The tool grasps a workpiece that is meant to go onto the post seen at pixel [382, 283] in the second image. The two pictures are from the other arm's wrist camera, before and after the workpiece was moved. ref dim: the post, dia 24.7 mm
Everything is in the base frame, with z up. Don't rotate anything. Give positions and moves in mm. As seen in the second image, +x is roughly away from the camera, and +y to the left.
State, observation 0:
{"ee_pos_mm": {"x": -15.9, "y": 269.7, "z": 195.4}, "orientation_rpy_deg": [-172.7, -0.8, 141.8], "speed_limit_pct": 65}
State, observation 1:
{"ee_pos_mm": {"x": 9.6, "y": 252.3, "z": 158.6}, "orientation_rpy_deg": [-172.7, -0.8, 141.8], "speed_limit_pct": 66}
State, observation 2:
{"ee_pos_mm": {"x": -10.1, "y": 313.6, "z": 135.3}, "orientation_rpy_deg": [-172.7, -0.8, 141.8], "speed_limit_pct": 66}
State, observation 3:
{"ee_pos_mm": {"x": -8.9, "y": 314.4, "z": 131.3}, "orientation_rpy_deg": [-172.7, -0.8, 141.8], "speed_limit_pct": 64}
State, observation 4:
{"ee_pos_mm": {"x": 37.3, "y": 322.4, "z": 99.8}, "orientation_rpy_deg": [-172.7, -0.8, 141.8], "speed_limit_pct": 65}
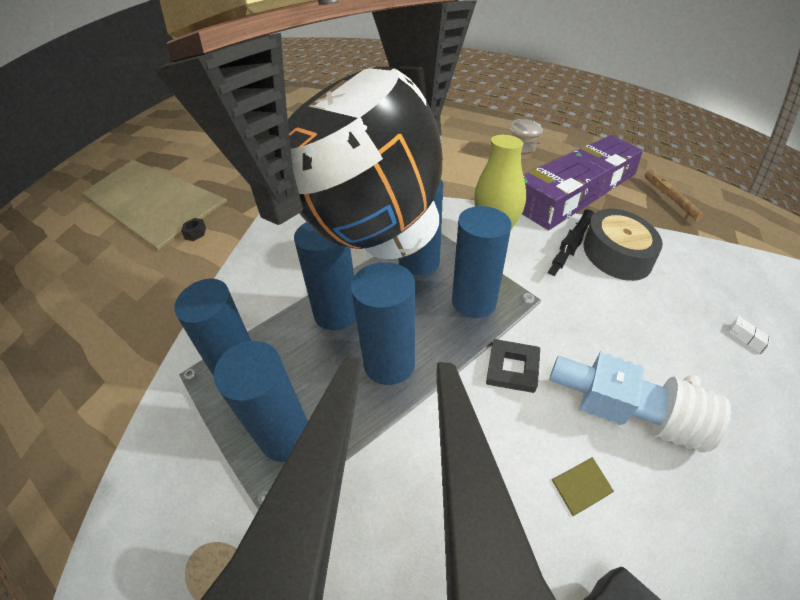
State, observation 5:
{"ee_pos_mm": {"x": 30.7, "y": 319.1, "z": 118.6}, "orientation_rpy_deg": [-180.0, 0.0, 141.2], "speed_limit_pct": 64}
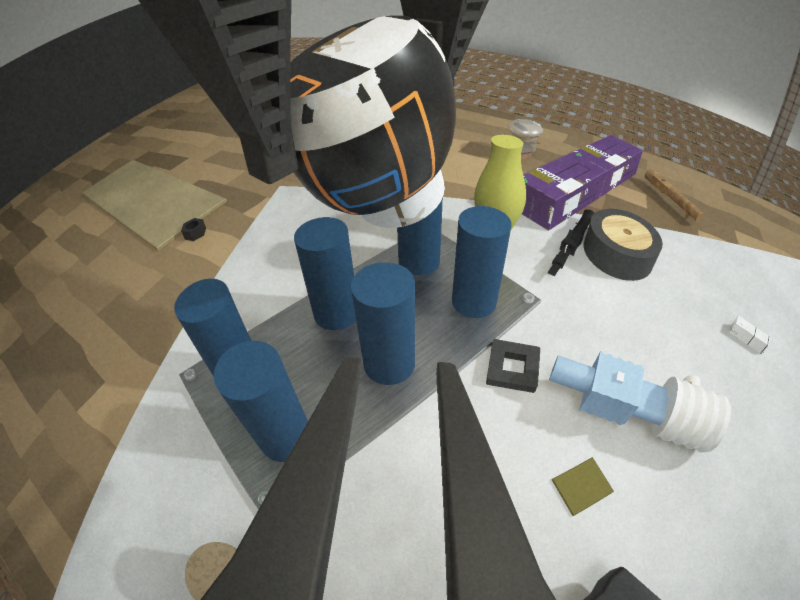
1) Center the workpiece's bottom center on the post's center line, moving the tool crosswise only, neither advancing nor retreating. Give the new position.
{"x": 17.8, "y": 326.0, "z": 118.6}

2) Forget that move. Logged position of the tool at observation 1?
{"x": 9.6, "y": 252.3, "z": 158.6}
